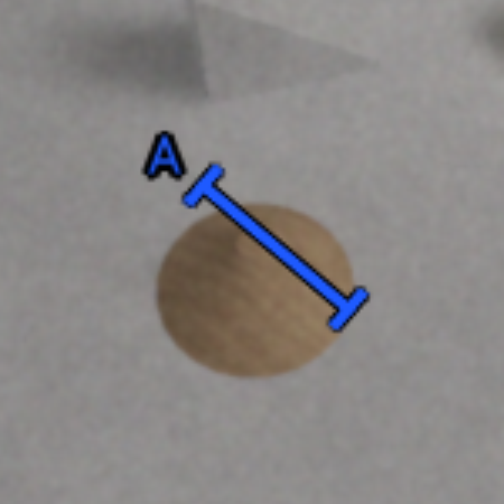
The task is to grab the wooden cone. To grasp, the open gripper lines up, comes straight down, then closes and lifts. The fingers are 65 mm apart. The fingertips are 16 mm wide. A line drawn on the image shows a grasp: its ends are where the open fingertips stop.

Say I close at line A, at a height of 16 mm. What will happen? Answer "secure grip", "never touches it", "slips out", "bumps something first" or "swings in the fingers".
slips out
